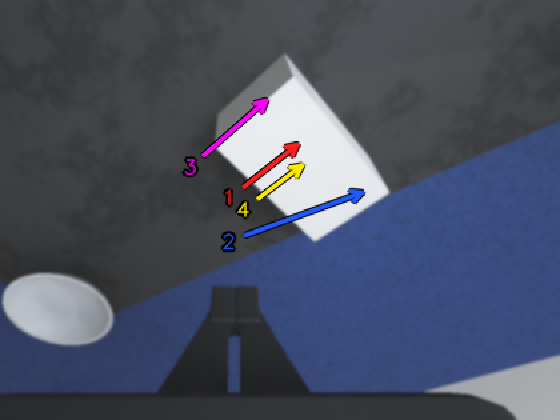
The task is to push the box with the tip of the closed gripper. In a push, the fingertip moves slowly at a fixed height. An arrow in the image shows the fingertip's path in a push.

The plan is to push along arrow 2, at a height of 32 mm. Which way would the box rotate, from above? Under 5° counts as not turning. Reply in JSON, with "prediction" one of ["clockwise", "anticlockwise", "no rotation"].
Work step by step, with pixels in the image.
The push goes from [245, 235] to [362, 192].
In the image, it goes mostly right.
The center of mass is at [300, 151]. Projected to the push's height, it's at [302, 158].
The push's line passes below the center of mass.
Pushing right, below the center of mass, turns it counterclockwise.
Answer: {"prediction": "anticlockwise"}
